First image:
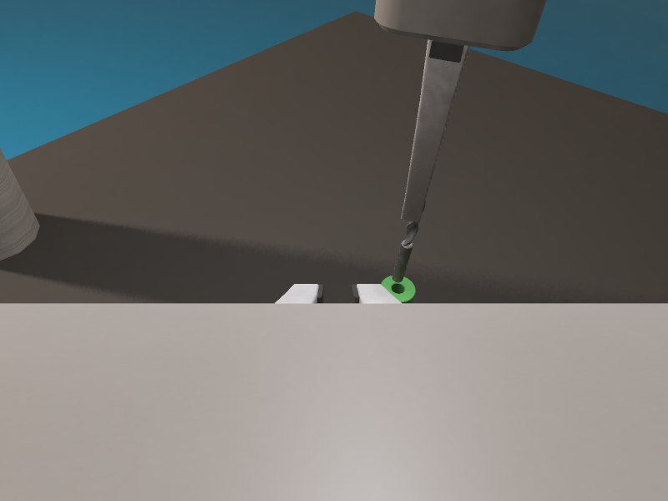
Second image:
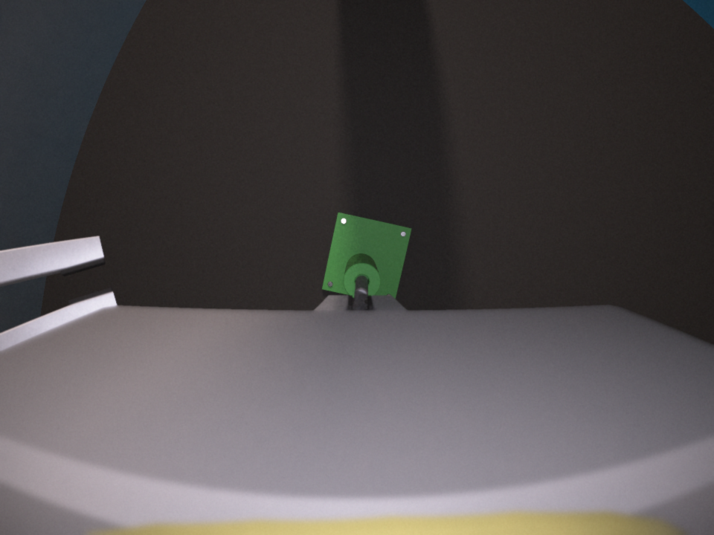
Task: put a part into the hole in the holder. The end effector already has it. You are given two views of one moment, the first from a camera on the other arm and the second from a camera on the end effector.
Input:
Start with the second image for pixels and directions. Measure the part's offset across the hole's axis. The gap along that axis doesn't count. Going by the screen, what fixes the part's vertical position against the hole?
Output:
Bring it lower
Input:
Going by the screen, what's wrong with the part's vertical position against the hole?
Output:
It's high
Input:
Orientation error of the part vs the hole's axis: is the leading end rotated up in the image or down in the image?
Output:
up
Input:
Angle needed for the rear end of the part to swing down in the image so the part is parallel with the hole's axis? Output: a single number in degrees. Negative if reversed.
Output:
-3
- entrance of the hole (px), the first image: (398, 288)
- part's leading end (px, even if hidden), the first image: (397, 278)
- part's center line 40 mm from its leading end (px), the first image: (409, 235)
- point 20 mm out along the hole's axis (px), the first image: (402, 267)
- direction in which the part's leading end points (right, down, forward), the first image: [-0.08, 0.67, 0.73]
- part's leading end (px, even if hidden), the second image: (361, 281)
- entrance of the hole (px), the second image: (362, 281)
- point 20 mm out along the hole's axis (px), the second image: (362, 287)
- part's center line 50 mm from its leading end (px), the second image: (360, 303)
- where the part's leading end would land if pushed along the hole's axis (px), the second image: (361, 278)
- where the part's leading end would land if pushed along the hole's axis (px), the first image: (395, 287)
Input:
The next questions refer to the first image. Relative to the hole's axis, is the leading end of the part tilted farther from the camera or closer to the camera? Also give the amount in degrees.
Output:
farther, 1°
